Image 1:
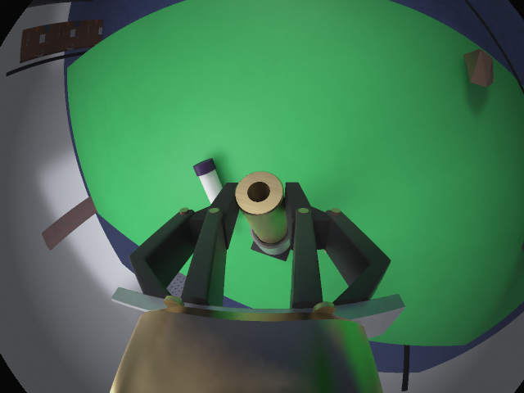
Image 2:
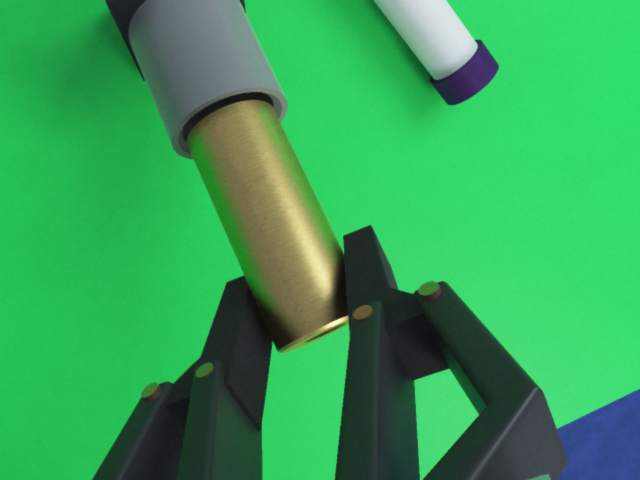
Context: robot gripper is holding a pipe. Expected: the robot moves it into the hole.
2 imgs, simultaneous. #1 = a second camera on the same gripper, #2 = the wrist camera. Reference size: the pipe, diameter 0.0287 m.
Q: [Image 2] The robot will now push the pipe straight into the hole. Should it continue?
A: Yes. It's lined up and straight, so guide it straight in.
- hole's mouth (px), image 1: (270, 227)
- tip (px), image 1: (271, 227)
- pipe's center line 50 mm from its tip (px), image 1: (263, 204)
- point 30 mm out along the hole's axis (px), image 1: (266, 217)
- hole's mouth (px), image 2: (231, 126)
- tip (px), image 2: (231, 128)
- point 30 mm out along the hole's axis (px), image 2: (269, 211)
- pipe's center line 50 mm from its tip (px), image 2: (298, 274)
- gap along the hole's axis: 0.5 mm
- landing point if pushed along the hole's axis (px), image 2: (230, 127)
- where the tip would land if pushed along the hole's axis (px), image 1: (271, 227)
